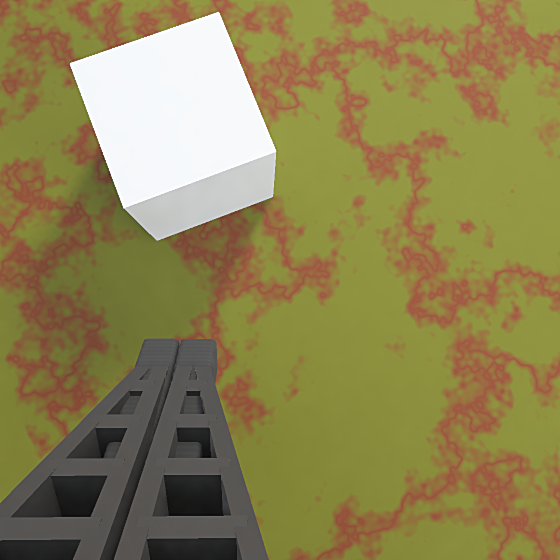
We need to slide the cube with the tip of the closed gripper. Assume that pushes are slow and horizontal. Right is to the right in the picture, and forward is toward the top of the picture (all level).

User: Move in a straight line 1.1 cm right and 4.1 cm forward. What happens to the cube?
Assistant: It slides, and turns counterclockwise by about 25° (seen from above).

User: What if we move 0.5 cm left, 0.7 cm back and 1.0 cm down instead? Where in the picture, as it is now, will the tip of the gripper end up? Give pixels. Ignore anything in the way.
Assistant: (165, 386)

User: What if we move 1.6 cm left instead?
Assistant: (95, 353)

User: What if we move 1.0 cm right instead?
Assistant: (234, 353)
